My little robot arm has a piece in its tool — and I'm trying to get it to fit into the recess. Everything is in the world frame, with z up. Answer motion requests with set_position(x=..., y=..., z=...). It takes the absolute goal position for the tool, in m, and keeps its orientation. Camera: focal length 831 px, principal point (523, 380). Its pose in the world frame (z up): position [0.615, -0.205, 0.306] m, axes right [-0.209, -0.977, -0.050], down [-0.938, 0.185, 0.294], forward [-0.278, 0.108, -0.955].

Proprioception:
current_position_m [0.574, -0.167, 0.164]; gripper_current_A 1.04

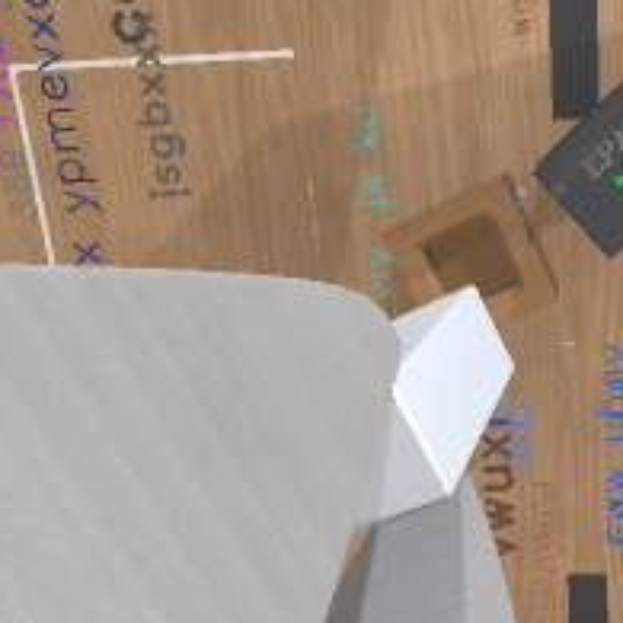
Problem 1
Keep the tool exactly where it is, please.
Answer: set_position(x=0.574, y=-0.167, z=0.164)
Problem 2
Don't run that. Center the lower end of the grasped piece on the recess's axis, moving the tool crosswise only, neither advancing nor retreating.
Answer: set_position(x=0.581, y=-0.165, z=0.164)
